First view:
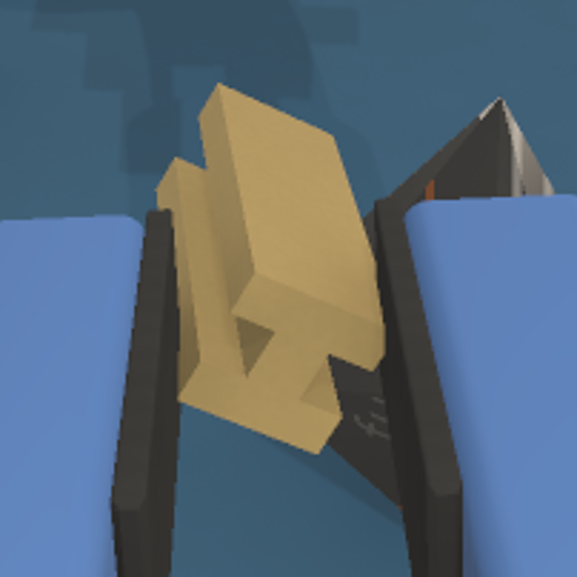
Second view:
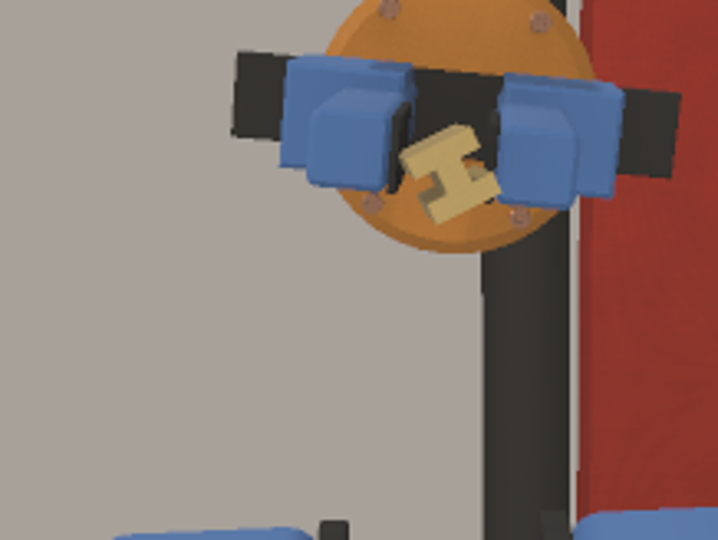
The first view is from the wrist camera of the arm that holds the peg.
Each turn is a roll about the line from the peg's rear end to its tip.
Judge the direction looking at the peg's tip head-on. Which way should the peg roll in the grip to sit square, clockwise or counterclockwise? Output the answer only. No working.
clockwise
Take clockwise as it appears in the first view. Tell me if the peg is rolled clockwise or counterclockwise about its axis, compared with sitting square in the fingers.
clockwise
